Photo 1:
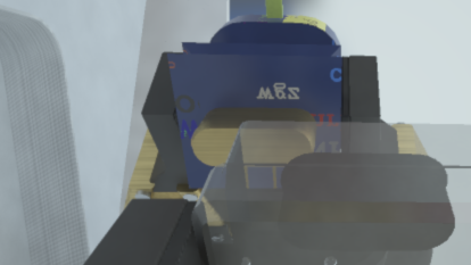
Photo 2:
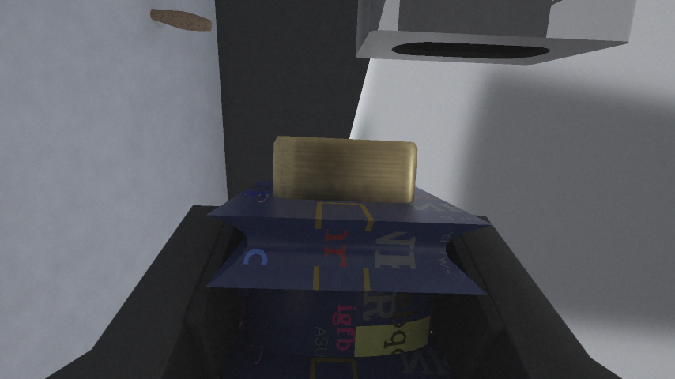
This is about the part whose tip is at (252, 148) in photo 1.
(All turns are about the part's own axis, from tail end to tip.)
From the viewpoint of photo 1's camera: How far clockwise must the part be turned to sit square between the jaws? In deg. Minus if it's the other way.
0
